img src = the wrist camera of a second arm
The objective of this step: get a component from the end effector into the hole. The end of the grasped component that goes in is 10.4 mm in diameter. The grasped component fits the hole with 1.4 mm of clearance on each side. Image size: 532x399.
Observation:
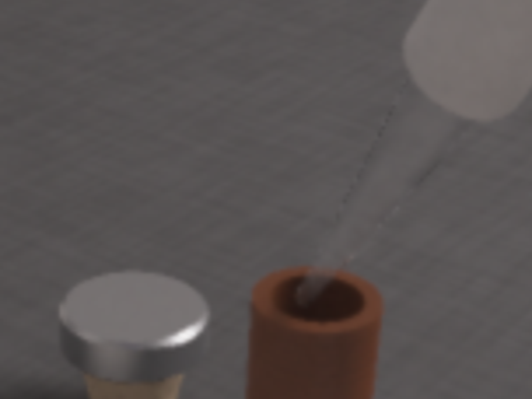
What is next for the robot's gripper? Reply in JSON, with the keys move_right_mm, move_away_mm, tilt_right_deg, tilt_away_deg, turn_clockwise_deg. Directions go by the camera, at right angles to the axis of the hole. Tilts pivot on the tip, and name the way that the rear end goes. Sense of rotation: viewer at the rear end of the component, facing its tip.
{"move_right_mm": 2.1, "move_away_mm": 2.0, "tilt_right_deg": -19, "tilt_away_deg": 25, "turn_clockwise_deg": 0}
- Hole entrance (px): [317, 298]
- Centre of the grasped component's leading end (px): [302, 299]
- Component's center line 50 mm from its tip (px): [462, 68]
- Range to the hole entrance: 22.1 cm
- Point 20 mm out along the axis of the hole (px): [328, 167]
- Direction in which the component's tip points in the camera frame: [-0.35, 0.52, 0.78]
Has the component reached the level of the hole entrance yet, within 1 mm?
Yes
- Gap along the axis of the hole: 1 mm
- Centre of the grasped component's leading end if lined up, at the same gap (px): [317, 294]
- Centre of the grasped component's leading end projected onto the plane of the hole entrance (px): [302, 304]
